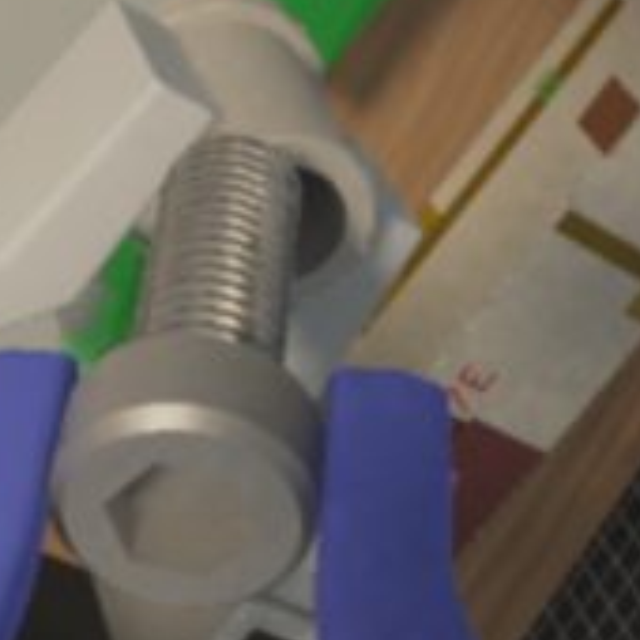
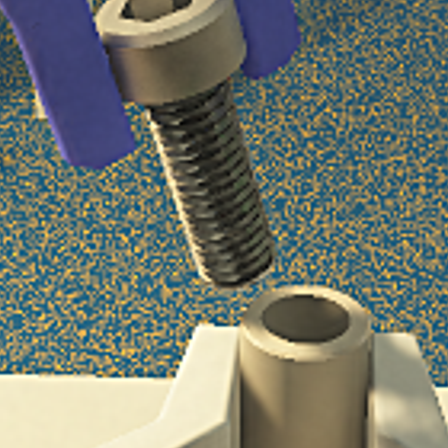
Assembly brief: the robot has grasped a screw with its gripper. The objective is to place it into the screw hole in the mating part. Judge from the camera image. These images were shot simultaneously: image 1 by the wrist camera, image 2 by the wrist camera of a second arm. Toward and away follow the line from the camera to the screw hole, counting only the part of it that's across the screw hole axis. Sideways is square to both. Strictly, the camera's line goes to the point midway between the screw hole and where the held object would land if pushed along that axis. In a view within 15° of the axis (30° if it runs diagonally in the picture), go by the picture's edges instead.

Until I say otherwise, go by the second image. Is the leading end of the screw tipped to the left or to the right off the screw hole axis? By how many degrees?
Right, 13 degrees

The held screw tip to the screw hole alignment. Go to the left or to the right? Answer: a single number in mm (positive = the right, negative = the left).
8.1

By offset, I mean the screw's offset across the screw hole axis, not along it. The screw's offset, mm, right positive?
-8.1 mm

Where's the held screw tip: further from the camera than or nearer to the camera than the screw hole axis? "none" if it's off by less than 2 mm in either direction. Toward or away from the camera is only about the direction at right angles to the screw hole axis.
Further

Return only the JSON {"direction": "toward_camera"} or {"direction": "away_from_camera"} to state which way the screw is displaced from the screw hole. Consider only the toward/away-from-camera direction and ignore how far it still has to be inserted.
{"direction": "away_from_camera"}

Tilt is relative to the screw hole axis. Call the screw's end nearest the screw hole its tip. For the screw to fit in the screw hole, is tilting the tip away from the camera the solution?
No

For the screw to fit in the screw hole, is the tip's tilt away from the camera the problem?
Yes
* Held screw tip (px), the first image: (232, 188)
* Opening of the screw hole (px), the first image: (280, 226)
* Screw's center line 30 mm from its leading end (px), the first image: (191, 452)
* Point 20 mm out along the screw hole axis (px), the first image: (352, 374)
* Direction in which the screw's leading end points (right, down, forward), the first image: [0.05, -0.37, 0.93]
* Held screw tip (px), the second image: (239, 264)
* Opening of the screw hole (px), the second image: (305, 318)
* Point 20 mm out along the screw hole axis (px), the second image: (310, 163)
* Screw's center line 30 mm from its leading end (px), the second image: (173, 52)
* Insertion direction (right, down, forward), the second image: [-0.01, 0.96, 0.27]
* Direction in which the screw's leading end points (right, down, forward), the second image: [0.22, 0.87, 0.44]
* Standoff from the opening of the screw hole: 5.3 mm
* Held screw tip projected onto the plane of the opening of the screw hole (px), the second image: (238, 303)
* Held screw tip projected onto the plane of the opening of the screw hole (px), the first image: (216, 153)

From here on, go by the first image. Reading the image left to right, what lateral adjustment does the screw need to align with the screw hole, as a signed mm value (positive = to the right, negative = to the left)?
+2.0 mm

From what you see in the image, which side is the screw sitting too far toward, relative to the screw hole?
The left
